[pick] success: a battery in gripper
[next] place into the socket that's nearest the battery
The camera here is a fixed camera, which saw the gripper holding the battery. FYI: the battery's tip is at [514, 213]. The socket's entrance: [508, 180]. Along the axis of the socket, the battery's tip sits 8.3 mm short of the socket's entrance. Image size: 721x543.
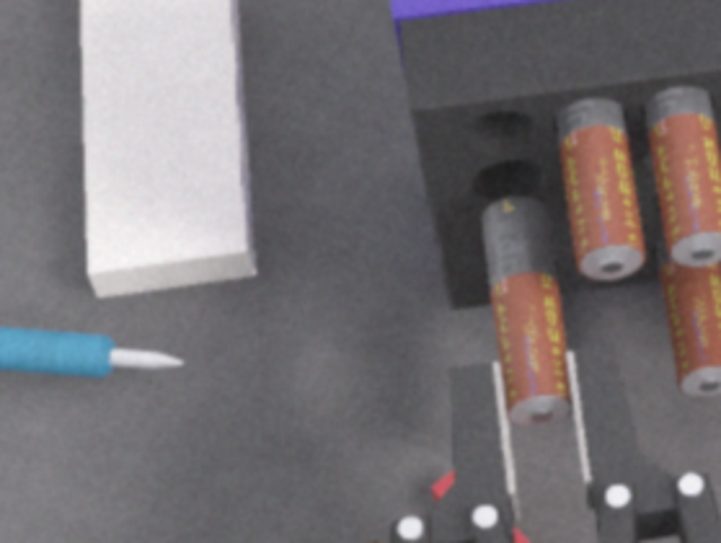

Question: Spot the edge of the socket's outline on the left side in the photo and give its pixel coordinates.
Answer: [472, 185]

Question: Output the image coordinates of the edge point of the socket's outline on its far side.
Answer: [511, 200]

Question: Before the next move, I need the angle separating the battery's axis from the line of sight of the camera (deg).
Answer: 57

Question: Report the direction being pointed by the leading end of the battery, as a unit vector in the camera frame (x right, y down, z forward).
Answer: [-0.19, -0.81, 0.55]

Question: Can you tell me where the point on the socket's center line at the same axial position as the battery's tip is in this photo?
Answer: [512, 212]

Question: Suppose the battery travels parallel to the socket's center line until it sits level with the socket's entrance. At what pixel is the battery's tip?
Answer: [510, 182]

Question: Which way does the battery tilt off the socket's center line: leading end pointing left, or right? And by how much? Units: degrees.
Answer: 0 degrees

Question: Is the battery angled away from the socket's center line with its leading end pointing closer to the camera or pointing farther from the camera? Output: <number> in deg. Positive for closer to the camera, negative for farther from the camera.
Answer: 0
